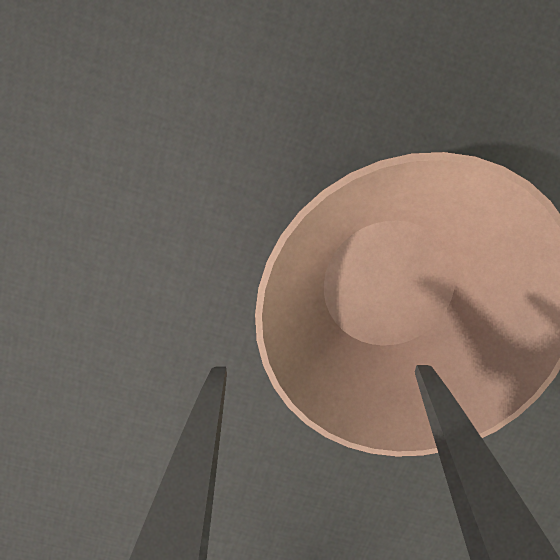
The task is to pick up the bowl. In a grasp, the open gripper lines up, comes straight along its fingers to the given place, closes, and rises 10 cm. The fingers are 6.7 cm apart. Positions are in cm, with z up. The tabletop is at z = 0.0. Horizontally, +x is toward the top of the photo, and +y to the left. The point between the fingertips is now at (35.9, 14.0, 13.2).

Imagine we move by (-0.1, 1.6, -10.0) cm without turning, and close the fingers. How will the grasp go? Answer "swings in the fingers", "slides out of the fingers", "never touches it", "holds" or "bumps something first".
swings in the fingers
